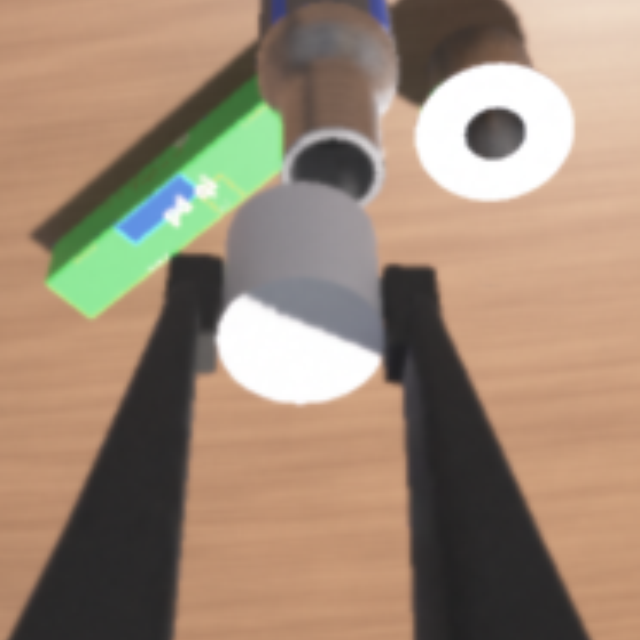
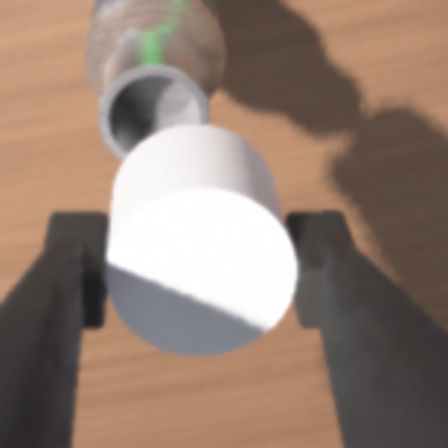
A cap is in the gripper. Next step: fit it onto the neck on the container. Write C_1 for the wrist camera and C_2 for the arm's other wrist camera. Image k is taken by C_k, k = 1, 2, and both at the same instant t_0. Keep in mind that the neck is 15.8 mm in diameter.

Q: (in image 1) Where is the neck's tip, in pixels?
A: (332, 174)
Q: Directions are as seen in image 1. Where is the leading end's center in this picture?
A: (301, 242)
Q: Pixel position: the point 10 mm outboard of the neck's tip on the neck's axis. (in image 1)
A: (334, 212)
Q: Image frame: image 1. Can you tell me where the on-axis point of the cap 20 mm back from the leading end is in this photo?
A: (301, 340)
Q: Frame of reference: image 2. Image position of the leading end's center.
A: (194, 200)
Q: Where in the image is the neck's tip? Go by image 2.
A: (154, 119)
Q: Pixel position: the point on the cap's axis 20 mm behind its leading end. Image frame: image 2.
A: (200, 275)
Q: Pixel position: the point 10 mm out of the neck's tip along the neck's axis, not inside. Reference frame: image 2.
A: (154, 144)
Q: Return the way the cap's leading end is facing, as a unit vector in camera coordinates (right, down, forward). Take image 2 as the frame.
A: [0.00, -0.26, 0.97]
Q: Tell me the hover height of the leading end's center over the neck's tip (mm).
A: 21.6 mm
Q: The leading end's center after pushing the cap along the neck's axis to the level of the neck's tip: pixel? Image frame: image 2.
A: (189, 139)
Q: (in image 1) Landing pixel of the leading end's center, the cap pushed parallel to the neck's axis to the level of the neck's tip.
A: (300, 155)
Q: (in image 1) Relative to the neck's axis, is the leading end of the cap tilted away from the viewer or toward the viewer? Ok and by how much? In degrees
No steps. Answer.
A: 0.0°
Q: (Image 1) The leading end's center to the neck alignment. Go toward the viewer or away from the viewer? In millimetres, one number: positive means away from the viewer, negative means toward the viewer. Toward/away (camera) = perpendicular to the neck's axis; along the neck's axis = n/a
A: 3.4
